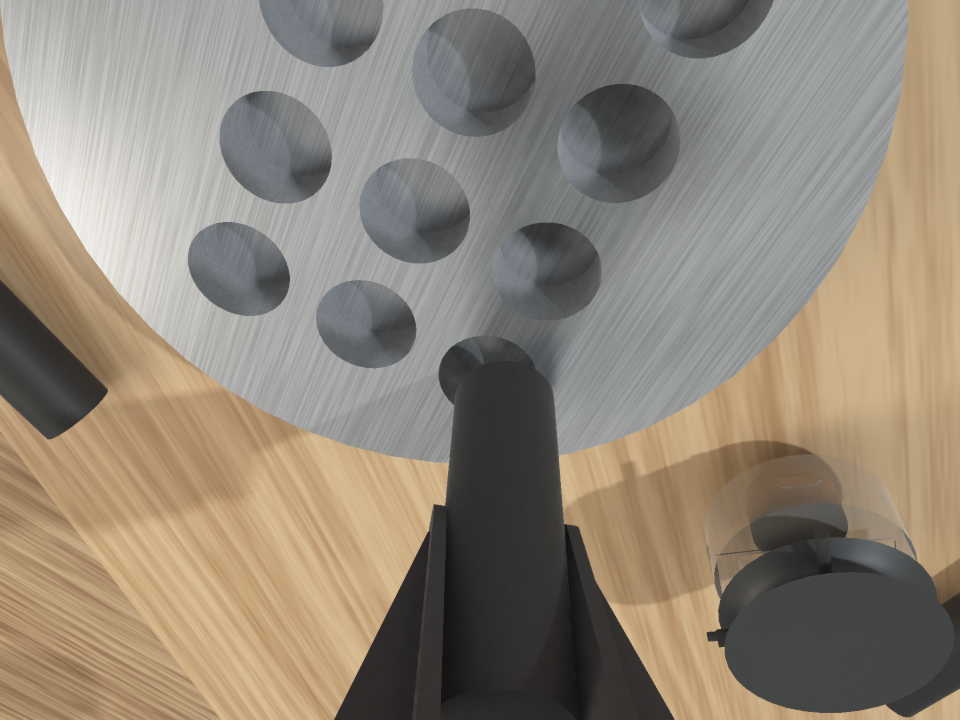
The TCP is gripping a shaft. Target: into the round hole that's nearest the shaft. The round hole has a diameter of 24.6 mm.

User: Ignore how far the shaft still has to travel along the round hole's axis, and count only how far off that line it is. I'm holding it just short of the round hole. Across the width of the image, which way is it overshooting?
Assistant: To the right.
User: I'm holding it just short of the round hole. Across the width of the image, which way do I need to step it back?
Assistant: To the left.
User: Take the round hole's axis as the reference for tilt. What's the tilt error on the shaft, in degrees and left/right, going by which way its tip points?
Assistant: 5° left
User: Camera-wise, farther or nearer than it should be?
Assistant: Farther
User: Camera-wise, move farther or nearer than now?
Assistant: Nearer
